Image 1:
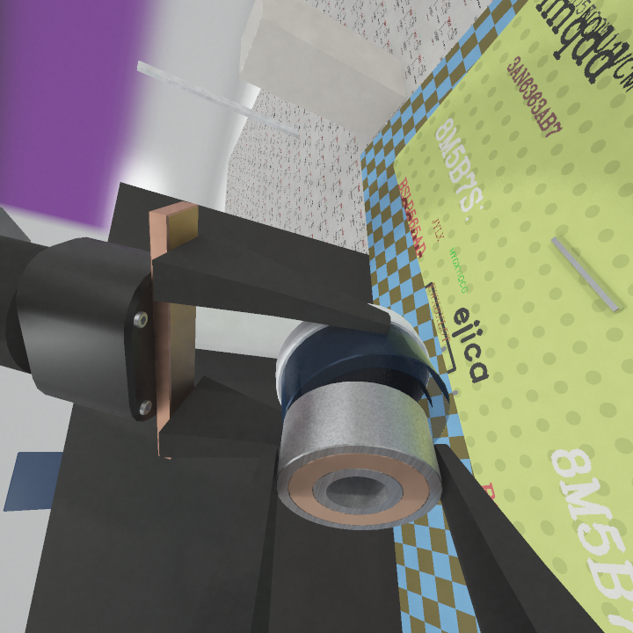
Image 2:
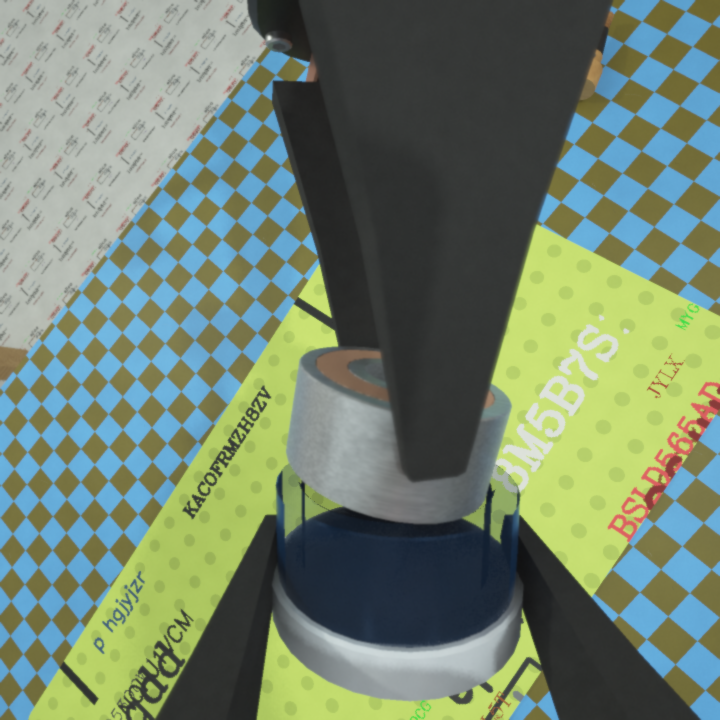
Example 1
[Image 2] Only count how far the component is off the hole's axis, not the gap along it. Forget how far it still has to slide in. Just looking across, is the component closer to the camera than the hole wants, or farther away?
closer
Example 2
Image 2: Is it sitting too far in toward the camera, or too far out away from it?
Too far in toward the camera
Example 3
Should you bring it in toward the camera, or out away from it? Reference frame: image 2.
Out away from it
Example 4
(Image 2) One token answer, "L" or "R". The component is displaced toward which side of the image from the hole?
L
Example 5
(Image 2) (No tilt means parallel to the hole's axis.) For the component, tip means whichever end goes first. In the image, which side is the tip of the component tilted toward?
Left
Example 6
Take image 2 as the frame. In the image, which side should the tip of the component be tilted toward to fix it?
Right
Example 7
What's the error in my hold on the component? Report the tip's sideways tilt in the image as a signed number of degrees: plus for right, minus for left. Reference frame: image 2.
-11°
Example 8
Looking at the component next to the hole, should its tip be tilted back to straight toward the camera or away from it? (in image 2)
Its tip should be tilted back toward the camera.
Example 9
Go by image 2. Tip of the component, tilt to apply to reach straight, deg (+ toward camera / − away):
6°
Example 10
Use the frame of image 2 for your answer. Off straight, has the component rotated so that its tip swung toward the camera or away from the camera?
Away from the camera
